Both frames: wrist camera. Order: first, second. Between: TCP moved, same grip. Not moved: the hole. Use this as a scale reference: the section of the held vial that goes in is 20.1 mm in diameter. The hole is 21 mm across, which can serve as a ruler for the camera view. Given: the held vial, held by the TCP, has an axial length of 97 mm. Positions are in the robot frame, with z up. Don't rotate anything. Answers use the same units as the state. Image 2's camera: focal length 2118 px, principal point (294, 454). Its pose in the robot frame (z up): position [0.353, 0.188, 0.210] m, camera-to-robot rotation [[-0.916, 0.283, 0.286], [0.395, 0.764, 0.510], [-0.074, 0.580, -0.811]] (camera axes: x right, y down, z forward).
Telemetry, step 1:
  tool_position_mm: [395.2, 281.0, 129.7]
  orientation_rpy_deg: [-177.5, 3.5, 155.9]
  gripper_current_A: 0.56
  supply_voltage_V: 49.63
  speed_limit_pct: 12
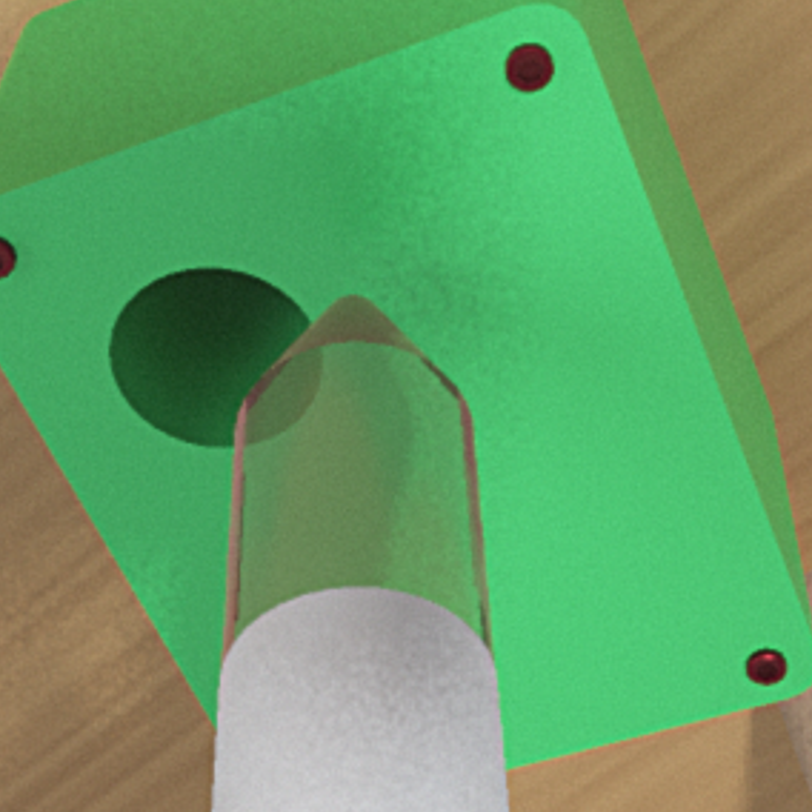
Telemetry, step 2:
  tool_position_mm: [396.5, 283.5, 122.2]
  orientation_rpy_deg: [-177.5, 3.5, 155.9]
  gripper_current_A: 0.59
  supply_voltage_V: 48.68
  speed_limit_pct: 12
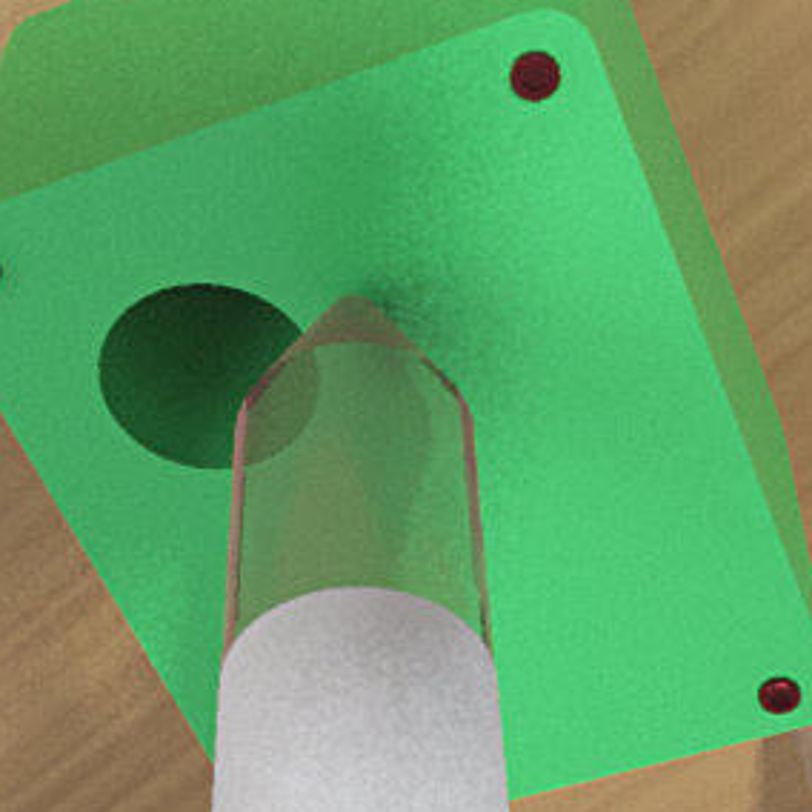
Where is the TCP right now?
[396.5, 283.5, 122.2]
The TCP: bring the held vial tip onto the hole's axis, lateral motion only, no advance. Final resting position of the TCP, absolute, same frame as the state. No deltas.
[412.2, 285.8, 122.2]
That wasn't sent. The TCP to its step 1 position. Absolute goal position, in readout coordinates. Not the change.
[395.2, 281.0, 129.7]
